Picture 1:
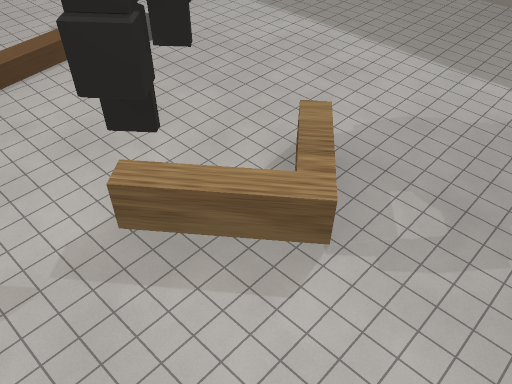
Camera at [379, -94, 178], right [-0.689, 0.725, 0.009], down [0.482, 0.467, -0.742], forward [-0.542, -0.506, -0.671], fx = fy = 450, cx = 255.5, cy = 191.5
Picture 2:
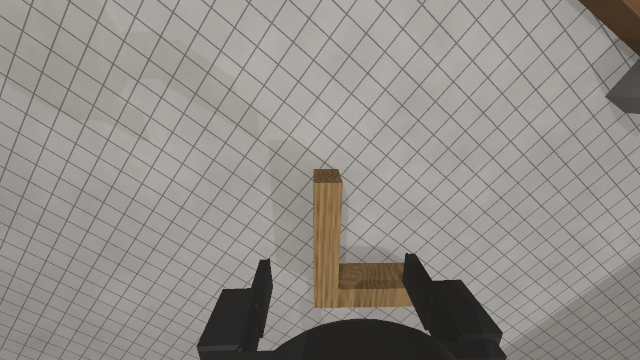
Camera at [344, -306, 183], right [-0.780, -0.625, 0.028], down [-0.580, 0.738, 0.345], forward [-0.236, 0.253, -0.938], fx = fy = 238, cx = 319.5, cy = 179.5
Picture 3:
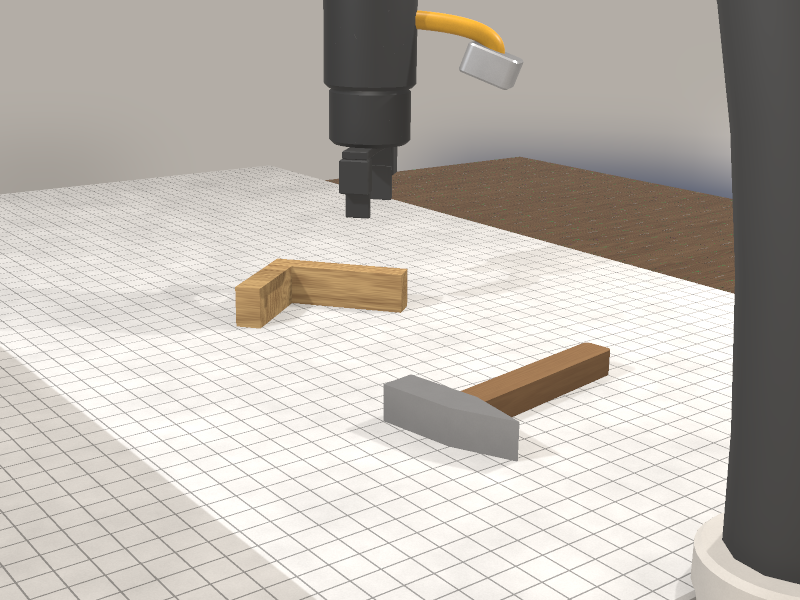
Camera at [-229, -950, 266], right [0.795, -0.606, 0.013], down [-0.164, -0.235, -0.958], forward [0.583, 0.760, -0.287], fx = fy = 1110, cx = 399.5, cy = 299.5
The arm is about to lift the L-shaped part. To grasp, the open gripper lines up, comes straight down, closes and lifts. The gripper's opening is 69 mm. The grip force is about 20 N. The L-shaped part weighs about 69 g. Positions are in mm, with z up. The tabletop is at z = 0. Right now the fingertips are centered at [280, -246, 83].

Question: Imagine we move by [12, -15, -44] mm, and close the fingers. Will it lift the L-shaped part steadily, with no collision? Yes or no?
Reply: No

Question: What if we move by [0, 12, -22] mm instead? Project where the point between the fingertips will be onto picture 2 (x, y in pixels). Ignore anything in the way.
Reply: [321, 258]
